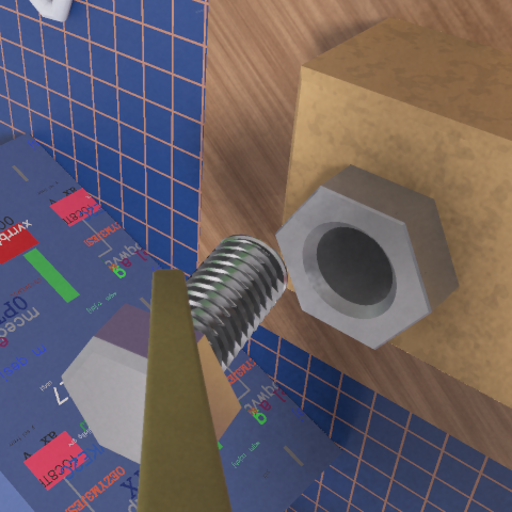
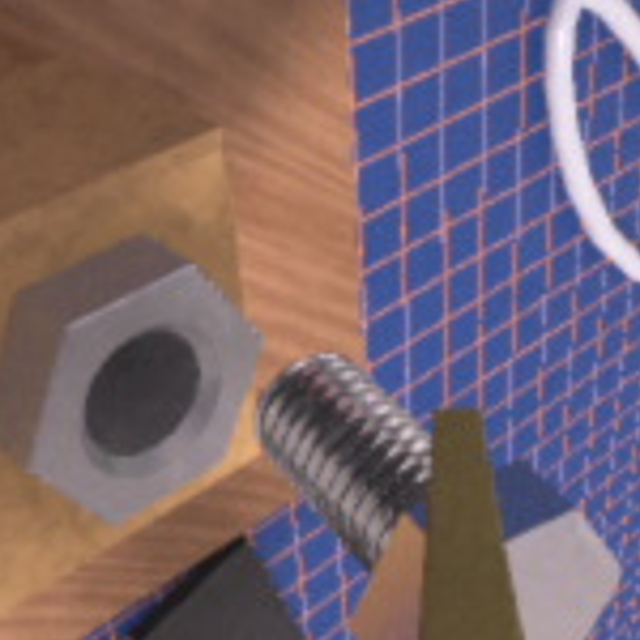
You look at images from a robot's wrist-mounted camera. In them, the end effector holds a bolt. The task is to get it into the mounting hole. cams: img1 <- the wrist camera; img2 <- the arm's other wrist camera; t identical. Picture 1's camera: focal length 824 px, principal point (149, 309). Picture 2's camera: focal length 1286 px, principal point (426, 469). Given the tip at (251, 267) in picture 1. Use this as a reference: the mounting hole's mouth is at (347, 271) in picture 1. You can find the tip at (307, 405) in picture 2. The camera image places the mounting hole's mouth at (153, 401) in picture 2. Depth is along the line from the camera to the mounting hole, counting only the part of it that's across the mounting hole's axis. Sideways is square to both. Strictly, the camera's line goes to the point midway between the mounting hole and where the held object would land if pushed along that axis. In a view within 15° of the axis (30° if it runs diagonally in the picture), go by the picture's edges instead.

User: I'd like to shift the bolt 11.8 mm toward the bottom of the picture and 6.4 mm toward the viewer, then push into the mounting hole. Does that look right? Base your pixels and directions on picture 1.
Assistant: No. Swing the bolt's tail end 10° toward the top of the picture and 7° away from the viewer, pivoting on its tip. Then make that move, and push it straight in.
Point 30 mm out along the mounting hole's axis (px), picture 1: (250, 350)
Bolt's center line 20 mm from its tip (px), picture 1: (202, 327)
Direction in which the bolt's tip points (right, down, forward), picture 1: [0.52, -0.56, 0.65]
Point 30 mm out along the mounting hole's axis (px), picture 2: (319, 519)
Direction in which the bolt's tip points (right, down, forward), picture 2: [-0.55, -0.55, 0.63]
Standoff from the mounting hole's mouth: 12.9 mm
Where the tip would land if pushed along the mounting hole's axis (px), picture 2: (239, 361)
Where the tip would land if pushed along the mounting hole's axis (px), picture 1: (292, 238)
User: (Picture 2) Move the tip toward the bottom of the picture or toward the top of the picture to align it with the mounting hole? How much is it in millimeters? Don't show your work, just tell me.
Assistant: 10.1 mm down
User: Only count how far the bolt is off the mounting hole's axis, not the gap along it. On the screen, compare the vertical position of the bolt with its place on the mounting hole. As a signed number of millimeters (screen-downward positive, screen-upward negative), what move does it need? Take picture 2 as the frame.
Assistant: +10.1 mm
